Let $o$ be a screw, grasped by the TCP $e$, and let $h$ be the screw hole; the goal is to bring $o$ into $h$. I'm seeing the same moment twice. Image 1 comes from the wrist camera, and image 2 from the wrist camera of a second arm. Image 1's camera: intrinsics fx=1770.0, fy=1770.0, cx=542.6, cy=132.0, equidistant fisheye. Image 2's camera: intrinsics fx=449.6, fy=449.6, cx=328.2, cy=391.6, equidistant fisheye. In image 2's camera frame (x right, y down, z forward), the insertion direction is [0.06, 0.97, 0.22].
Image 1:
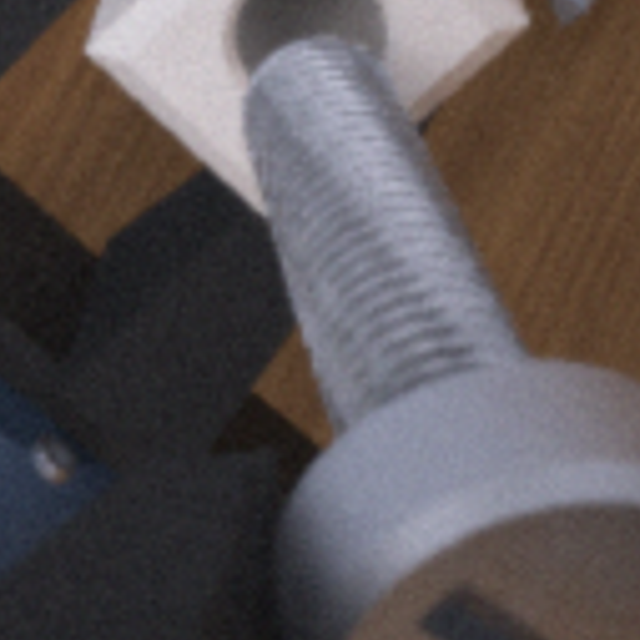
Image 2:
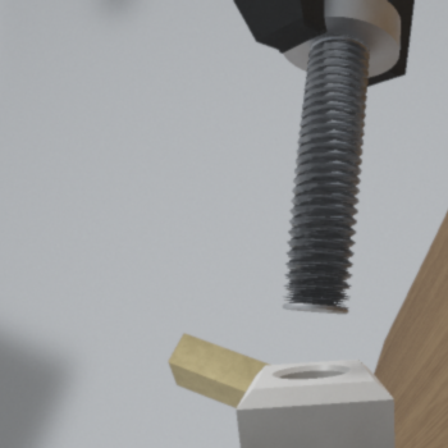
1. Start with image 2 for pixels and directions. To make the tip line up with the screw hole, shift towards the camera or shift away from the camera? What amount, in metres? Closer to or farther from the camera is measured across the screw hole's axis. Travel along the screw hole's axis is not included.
away, 0.0009 m
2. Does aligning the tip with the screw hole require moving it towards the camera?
no
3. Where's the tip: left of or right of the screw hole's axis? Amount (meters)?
right, 0.0013 m
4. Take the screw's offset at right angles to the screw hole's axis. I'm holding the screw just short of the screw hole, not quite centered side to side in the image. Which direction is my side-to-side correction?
Leftward.
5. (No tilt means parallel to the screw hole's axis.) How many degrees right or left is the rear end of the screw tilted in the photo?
8° right.
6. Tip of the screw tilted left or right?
Left
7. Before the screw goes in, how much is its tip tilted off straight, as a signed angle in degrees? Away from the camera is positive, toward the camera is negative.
-4°
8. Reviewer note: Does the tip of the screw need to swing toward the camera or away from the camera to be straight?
The tip needs to swing 4° away from the camera.
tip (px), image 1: (317, 108)
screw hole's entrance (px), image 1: (311, 40)
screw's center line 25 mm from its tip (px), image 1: (385, 278)
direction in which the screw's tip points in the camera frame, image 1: [-0.28, -0.43, 0.86]
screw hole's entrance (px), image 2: (311, 371)
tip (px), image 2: (315, 311)
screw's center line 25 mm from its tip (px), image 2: (327, 173)
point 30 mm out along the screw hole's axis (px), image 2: (301, 202)
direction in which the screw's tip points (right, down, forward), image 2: [-0.09, 0.99, 0.15]
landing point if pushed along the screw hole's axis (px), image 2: (319, 371)
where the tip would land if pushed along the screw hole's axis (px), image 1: (315, 58)
